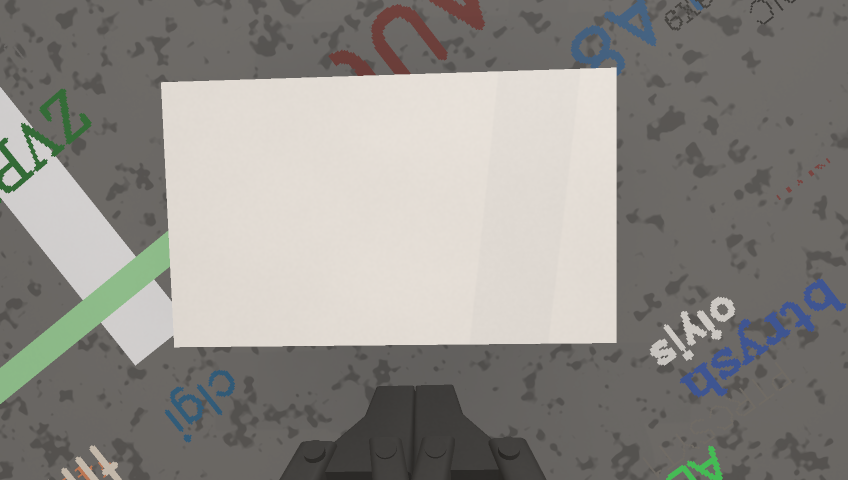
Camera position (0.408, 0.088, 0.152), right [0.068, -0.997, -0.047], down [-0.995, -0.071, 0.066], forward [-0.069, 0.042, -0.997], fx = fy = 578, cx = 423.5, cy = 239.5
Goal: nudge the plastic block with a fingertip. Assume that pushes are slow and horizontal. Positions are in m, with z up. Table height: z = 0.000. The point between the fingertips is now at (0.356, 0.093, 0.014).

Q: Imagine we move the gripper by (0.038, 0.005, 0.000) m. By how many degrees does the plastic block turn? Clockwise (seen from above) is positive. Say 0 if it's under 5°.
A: 0
